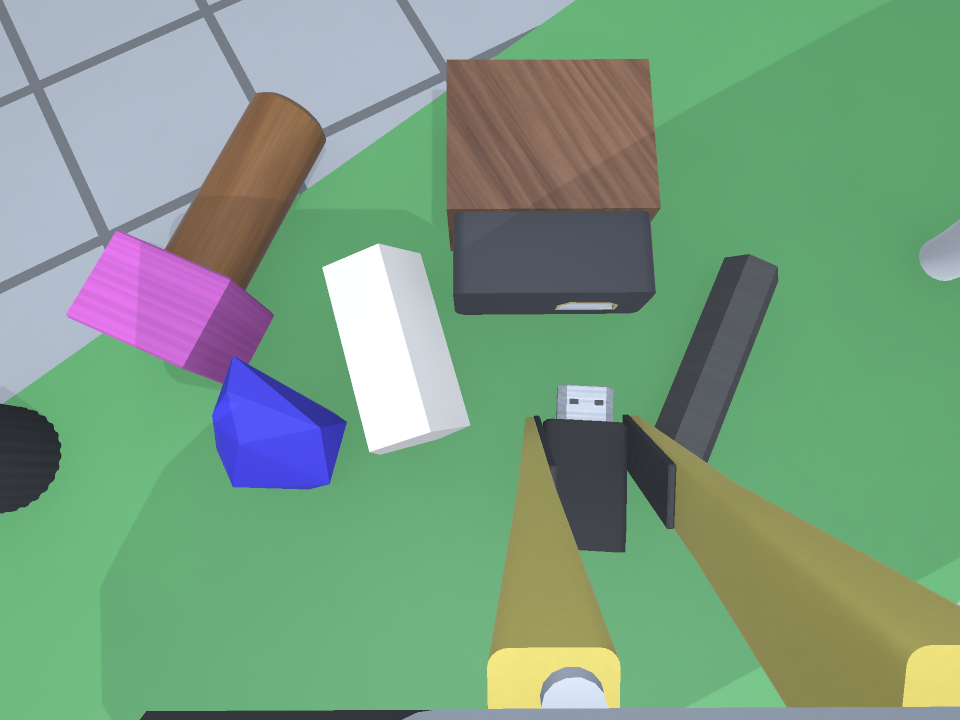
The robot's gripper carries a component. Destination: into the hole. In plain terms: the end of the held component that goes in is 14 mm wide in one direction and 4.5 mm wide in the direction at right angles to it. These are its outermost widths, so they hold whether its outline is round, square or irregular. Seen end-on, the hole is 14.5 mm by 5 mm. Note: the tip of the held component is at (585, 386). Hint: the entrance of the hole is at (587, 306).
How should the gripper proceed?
Tilt the component's back end 4 deg to the right, pivoting on its tip. Shift the component 1 mm to the right and 2 mm away from the viewer. Then push it straight in.
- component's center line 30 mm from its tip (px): (582, 507)
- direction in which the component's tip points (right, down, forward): [0.06, -0.98, 0.19]
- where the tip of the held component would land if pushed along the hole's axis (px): (581, 304)
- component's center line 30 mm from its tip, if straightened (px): (591, 507)
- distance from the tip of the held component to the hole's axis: 2 mm
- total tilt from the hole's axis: 4 deg
